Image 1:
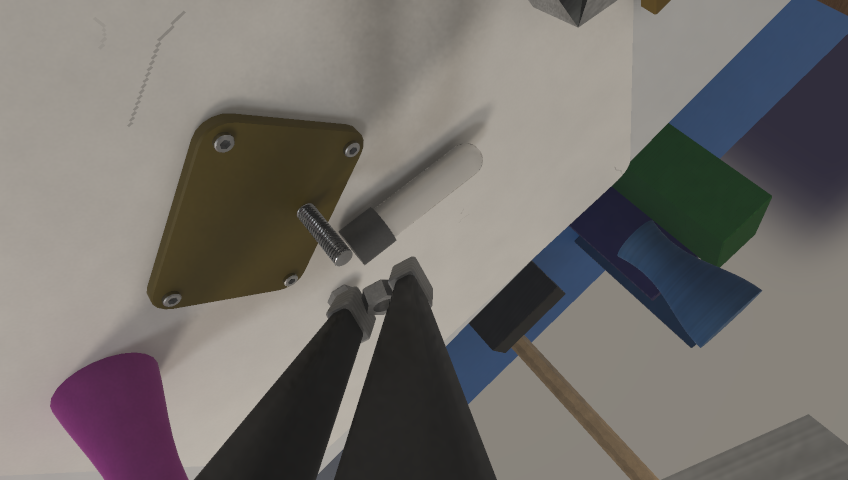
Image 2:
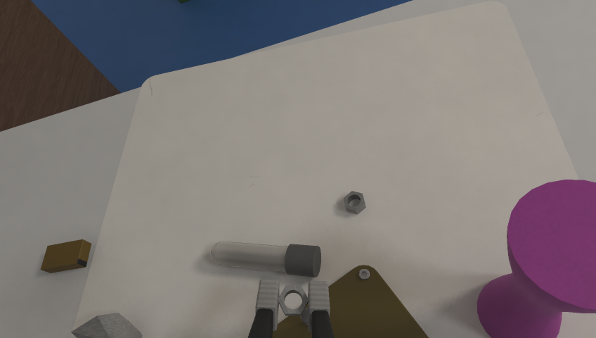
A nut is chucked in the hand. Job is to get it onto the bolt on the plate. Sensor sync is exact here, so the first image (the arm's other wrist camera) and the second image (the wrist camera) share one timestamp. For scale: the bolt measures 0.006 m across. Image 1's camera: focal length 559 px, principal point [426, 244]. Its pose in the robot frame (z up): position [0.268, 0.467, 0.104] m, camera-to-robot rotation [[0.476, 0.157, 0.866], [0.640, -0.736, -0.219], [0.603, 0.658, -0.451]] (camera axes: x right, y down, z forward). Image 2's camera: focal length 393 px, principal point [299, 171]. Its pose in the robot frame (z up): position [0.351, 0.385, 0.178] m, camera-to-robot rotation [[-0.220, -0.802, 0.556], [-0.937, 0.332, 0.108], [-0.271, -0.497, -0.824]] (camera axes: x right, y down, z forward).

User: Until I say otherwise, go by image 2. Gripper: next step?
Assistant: Tilt the nut's tail end 16 degrees left and 3 degrees toward the top of the picture, pivoting on its leading end. Shift the nut 2 mm right and 2 mm toward the bottom of the picture. Then push it straight on.

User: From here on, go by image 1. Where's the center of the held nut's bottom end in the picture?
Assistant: [379, 289]

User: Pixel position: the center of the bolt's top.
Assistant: [344, 258]

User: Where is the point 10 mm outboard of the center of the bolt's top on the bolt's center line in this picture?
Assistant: [364, 284]

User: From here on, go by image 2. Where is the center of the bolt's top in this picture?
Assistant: [307, 315]

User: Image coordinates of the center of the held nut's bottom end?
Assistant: [293, 302]

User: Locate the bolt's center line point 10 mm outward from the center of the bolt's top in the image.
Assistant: [300, 309]

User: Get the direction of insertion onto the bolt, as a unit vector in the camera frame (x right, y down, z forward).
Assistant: [0.27, 0.50, 0.82]

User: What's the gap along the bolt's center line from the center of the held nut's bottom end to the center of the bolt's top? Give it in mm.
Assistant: 13 mm

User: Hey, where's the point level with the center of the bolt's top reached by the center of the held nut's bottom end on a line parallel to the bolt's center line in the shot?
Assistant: [302, 309]

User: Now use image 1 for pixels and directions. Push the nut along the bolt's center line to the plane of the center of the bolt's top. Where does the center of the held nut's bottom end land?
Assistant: [352, 256]

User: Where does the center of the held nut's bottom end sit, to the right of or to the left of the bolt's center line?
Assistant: right
